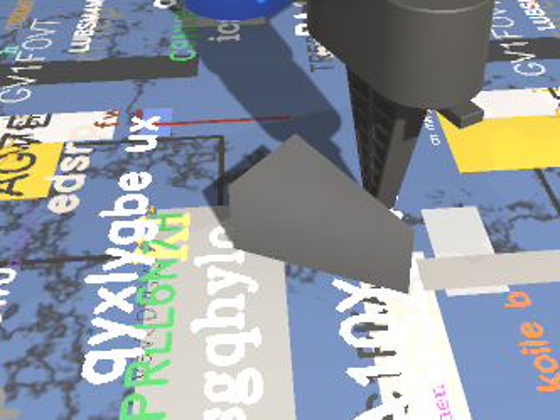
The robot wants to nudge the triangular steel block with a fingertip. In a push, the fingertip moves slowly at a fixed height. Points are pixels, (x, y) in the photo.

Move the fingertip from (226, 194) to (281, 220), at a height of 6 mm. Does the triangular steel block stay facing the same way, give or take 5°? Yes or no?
Yes
